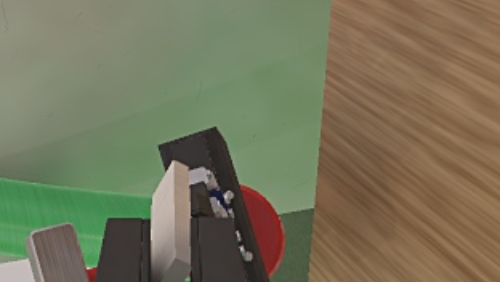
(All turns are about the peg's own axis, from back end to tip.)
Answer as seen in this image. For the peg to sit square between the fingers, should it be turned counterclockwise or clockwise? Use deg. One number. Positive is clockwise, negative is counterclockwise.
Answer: -28
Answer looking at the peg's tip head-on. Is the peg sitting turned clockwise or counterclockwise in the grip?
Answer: Counterclockwise
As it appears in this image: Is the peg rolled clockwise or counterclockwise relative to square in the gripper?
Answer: Clockwise
